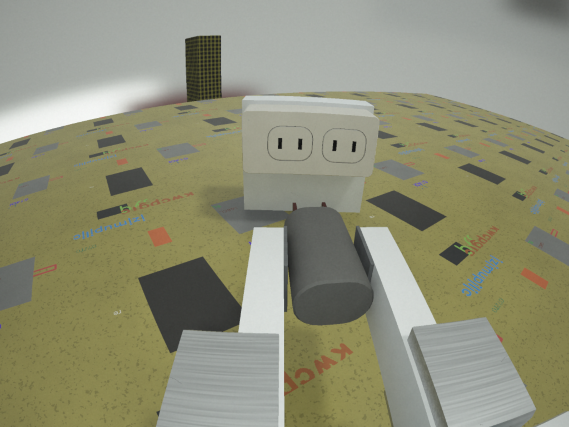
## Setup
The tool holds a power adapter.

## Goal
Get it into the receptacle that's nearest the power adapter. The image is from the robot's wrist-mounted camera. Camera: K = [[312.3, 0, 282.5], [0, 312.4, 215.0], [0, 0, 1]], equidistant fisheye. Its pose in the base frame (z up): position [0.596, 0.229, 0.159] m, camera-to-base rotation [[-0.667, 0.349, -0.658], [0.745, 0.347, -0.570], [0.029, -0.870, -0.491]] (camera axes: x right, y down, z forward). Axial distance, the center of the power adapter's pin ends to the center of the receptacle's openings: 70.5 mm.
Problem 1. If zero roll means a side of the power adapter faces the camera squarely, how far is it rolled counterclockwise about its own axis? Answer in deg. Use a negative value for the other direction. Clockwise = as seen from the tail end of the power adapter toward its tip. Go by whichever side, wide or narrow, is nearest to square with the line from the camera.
-16
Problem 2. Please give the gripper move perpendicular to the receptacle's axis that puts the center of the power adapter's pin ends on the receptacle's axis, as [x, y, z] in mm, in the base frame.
[4.6, -5.2, 8.3]
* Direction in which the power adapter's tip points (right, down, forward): [-0.06, -0.49, 0.87]
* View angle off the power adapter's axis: 29°
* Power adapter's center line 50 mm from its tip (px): [329, 285]
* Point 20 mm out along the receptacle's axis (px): [290, 153]
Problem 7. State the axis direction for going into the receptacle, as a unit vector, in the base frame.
[-0.75, -0.67, 0.00]
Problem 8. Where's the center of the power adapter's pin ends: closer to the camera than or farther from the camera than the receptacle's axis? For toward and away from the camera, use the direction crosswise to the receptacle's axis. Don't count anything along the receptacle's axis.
Farther
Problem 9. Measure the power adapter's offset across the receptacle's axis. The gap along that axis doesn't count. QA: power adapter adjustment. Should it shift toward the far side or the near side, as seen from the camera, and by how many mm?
Near side, 9.3 mm
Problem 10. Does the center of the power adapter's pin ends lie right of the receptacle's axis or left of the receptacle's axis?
Right
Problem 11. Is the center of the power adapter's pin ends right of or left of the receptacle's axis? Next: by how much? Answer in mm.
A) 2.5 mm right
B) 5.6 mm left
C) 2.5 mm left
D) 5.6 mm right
D
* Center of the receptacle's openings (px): [290, 143]
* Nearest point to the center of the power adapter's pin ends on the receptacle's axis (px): [293, 190]
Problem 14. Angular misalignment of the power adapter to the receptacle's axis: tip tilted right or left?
Left
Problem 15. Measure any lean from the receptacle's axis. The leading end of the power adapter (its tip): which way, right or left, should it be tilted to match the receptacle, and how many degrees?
Right, 3°
